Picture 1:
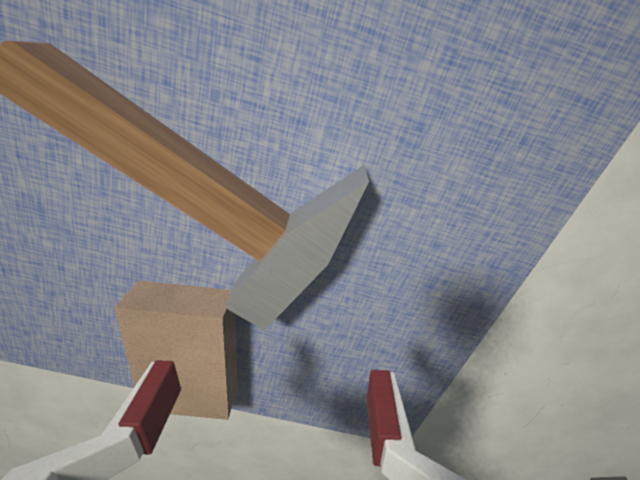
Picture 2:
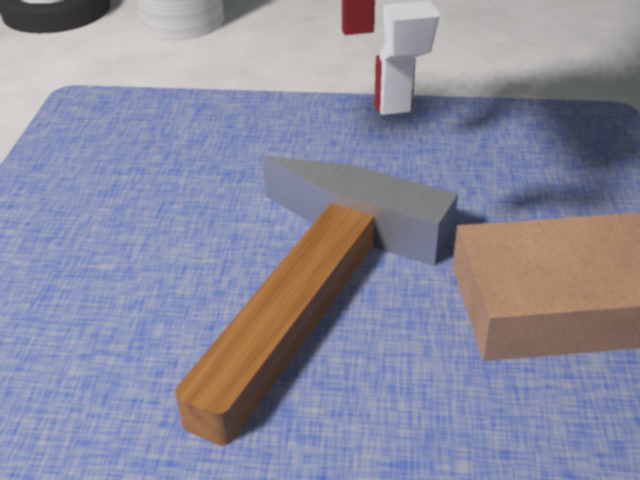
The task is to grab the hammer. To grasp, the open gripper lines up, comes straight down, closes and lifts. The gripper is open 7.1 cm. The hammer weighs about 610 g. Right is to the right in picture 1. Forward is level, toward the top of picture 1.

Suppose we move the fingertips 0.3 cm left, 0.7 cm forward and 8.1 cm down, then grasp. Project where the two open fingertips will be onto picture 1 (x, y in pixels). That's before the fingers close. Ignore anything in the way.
[228, 250] and [351, 254]

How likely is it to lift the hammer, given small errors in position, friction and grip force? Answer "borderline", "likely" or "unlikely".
borderline
